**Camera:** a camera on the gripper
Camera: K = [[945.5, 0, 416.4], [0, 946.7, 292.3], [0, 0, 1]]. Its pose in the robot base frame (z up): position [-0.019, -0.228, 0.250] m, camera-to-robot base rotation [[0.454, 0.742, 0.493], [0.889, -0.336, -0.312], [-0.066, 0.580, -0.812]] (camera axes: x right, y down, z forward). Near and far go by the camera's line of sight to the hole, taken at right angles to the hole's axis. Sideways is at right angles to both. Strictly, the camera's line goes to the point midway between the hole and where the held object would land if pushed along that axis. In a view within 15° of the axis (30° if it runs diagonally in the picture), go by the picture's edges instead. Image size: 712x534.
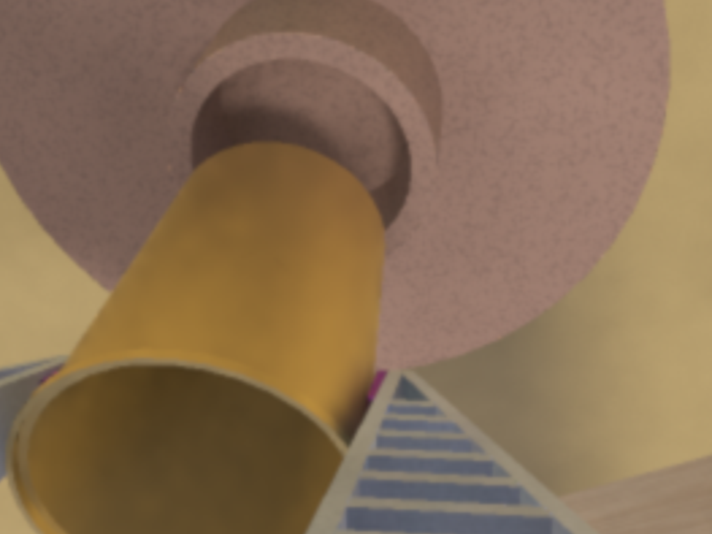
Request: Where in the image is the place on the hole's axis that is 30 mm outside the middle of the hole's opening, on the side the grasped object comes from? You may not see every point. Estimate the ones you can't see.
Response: (277, 232)
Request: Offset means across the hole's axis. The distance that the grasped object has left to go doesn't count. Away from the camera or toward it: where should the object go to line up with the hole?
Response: Toward it
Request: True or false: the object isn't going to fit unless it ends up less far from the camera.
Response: True
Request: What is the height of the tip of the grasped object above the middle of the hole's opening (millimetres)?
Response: 26.8
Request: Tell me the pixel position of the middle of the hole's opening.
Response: (300, 165)
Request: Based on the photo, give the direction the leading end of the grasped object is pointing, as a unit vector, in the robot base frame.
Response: [0.00, 0.00, -1.00]
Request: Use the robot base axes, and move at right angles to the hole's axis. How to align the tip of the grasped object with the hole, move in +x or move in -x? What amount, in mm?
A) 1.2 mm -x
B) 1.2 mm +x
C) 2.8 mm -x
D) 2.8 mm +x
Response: C
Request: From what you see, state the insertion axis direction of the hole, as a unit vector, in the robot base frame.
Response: [0.00, 0.00, -1.00]
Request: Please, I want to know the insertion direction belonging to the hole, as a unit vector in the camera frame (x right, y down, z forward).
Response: [0.07, -0.58, 0.81]
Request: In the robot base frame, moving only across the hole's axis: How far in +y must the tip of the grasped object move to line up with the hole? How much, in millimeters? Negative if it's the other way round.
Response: 1.8
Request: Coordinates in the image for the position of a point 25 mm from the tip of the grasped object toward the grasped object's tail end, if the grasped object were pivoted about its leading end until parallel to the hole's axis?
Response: (255, 307)
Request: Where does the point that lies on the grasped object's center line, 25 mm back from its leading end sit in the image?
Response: (255, 307)
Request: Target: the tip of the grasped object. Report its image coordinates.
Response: (279, 238)
